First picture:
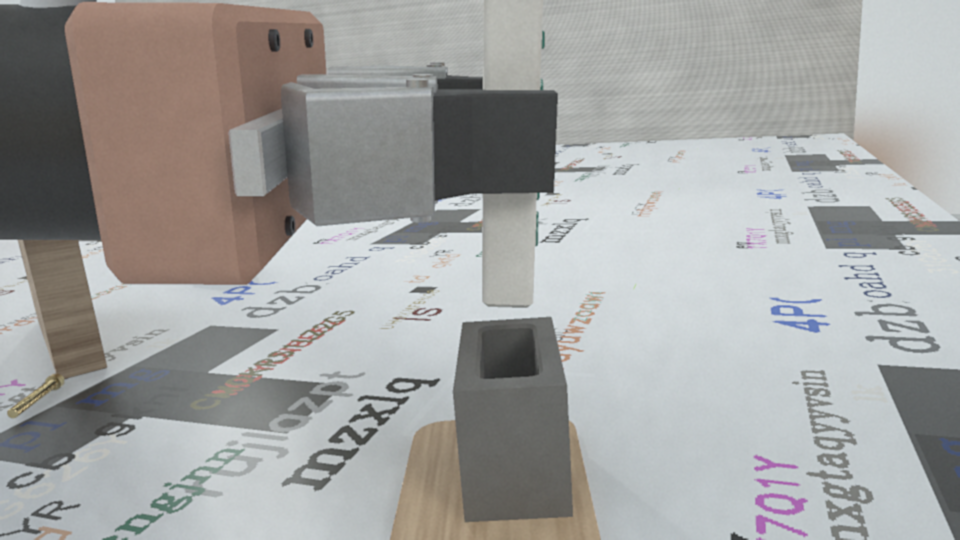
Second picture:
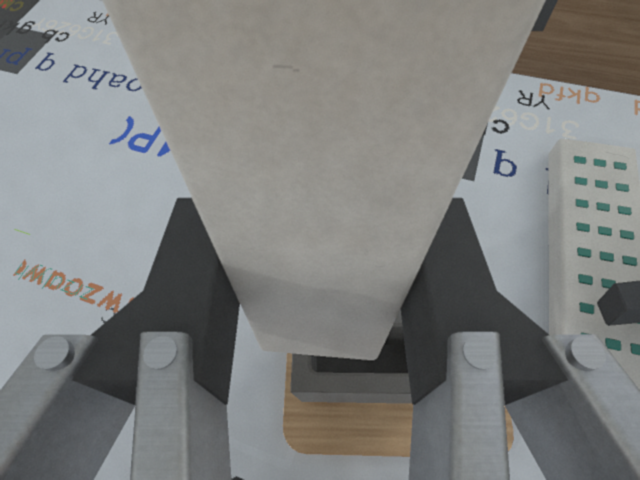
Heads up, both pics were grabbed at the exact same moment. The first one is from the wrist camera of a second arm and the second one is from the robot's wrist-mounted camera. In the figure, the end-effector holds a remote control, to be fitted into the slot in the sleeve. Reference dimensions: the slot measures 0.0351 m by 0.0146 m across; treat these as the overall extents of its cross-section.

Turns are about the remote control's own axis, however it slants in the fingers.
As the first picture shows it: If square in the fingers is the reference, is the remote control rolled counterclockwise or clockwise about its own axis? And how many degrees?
clockwise, 5°
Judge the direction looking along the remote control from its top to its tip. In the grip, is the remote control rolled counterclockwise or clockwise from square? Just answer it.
clockwise
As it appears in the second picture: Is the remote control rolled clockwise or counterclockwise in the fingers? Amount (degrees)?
clockwise, 5°
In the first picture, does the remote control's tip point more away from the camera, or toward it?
away
